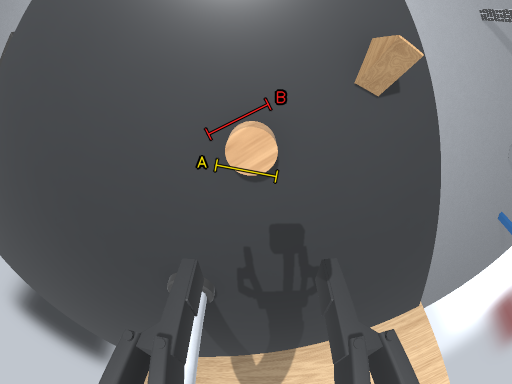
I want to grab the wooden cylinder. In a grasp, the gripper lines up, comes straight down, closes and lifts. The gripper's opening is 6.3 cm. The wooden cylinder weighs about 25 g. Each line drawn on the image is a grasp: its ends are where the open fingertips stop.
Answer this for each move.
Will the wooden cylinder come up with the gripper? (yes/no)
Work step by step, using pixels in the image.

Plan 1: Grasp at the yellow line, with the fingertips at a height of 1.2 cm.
Open fingertips: [216, 165] and [276, 176]
Way in: clear.
The fingers overlap it by 1.0 cm from their tips.
They meet a corner or a slope.
That's too steep for friction to hold.
Answer: no
